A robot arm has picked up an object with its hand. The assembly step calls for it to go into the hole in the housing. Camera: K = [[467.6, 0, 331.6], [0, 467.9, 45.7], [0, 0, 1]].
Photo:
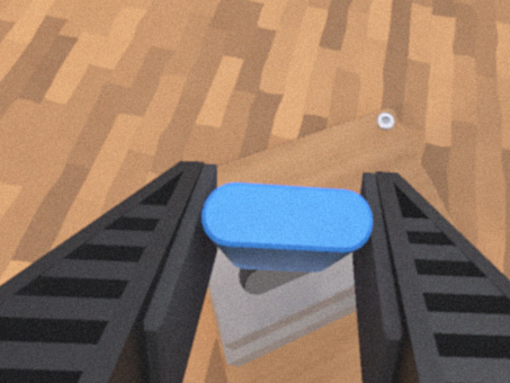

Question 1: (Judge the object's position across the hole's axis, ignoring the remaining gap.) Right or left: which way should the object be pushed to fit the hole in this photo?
It should be pushed to the right.
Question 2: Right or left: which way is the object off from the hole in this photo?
It's off to the left.
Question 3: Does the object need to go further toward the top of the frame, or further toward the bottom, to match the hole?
Further toward the bottom
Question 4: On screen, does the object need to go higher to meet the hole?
No
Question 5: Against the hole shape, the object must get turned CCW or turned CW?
CCW
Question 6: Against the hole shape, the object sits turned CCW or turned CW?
CW
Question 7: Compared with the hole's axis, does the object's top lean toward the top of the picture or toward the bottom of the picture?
Down
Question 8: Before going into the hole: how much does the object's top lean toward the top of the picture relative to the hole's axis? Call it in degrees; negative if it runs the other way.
-6
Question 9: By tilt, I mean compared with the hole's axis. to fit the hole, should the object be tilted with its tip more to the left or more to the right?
right
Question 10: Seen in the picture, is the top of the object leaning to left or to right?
right
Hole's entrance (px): (289, 260)
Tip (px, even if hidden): (281, 249)
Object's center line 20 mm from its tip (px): (284, 237)
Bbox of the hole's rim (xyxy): [238, 228, 337, 294]
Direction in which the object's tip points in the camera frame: [-0.12, 0.48, 0.87]
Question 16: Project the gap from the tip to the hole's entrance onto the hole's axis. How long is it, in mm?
Hard to tell from nearly end-on: about 1 to 13 mm. A side view would help.
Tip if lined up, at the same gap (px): (289, 253)
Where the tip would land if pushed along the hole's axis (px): (281, 256)
